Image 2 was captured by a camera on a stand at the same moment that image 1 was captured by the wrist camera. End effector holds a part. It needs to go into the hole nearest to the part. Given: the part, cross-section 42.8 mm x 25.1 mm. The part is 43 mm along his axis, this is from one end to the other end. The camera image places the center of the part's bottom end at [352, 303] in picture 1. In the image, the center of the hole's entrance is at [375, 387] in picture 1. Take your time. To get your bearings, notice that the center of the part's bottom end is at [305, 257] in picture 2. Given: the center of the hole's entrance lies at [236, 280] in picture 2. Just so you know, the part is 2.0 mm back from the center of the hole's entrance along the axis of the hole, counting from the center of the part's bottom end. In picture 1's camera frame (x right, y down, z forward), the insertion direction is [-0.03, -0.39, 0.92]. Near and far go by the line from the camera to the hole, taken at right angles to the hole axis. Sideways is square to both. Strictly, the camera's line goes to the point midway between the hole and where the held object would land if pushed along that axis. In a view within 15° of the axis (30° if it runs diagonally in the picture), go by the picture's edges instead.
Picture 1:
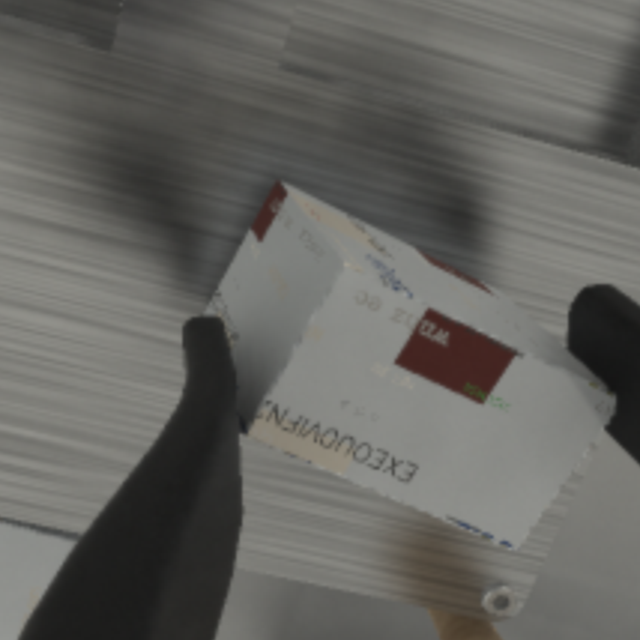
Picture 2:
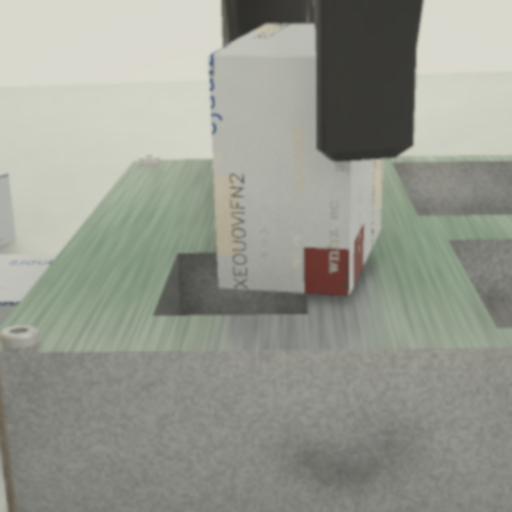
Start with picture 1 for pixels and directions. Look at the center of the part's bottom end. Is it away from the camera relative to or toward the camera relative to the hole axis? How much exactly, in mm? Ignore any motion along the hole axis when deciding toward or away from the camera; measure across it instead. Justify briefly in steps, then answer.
Picture 1: leading end at [352, 303], hole at [375, 387]
Picture 2: leading end at [305, 257], hole at [236, 280]
Let g be the gap along the axis, d the offset away from picture 1's camera, and s the offset to the right in picture 1
s ≈ 3.5 mm
In picture 1 it looks -13.8 mm out along the axis: 0.44 g + 0.9 d - 0.02 s = -13.8
In picture 2 it looks 4.2 mm out along the axis: 0.96 g - 0.18 d - 0.2 s = 4.2
Solving: g = 2.1 mm, d = -16.3 mm
Answer: toward, 16.3 mm

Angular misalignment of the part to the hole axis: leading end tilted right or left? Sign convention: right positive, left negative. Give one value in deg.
-2

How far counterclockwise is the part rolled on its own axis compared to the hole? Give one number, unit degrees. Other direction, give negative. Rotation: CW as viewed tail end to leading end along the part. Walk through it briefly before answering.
Across its leading end, its midline runs from [313, 368] to [392, 236]
Matched to the hole, that would run from [327, 372] to [377, 231]
So it's rolled about 12° clockwise
Answer: -12

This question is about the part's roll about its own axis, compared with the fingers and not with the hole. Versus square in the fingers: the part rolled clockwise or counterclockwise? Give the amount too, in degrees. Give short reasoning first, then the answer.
Across its leading end, its midline runs from [313, 368] to [392, 236]
Square in the fingers, that would run from [352, 374] to [352, 229]
So it's rolled about 31° clockwise
Answer: clockwise, 31°

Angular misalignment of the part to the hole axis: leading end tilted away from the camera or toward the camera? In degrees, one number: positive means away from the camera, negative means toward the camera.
-3

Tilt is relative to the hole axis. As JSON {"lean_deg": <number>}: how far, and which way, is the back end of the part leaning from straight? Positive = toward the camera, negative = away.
{"lean_deg": -3}
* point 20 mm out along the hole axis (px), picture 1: [403, 438]
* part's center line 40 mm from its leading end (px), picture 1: [429, 408]
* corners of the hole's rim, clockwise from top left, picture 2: [177, 252], [305, 251], [308, 314], [152, 315]
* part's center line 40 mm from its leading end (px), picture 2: [304, 53]
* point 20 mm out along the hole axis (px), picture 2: [233, 178]
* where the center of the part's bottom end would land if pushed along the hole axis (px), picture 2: [305, 267]
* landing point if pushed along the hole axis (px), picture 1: [349, 299]
